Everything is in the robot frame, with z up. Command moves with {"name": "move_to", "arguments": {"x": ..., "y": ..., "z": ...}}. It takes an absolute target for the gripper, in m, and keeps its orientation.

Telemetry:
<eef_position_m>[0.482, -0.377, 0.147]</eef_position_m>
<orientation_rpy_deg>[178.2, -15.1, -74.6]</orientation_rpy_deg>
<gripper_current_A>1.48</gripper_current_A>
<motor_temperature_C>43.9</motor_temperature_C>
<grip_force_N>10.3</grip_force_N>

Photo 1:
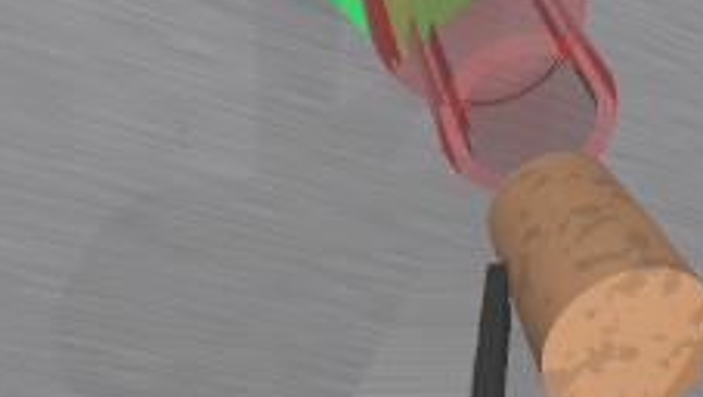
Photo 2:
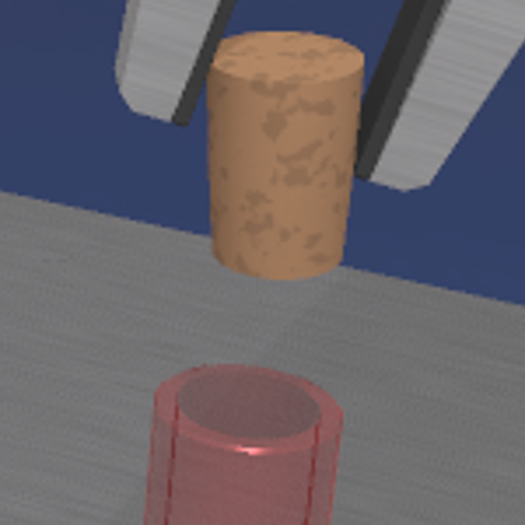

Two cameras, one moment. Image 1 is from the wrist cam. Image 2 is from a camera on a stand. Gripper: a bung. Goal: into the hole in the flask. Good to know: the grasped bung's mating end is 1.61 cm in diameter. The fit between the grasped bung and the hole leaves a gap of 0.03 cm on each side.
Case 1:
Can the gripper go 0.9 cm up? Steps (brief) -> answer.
Now at [0.482, -0.377, 0.147]
Move by [0.000, 0.000, 0.009]
x: 0.482 + 0.000 = 0.482
y: -0.377 + 0.000 = -0.377
z: 0.147 + 0.009 = 0.156
Final answer: {"name": "move_to", "arguments": {"x": 0.482, "y": -0.377, "z": 0.156}}
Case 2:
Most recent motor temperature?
43.9 C
